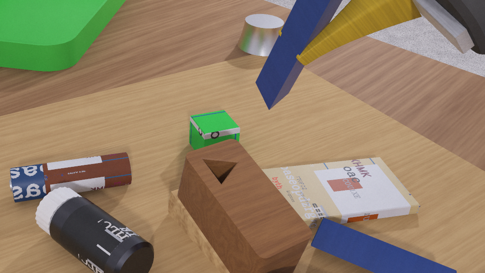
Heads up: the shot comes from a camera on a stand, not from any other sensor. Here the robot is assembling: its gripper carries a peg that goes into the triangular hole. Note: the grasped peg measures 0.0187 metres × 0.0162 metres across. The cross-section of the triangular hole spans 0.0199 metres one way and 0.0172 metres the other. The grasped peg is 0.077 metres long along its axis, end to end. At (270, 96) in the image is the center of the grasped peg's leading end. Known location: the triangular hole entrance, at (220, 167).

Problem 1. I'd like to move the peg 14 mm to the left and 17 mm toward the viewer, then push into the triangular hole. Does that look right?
Not yet. Tilt the peg's rear end 7° to the left and 7° away from the viewer, pivoting on its tip. Roll it 10° anticlockwise, as seen from its rear end. Then make that move, and guide it straight in.
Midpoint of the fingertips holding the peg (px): (290, 49)
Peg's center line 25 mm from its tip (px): (288, 63)
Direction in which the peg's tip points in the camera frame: [-0.32, 0.59, 0.75]
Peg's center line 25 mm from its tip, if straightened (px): (283, 57)
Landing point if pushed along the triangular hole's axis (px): (250, 154)
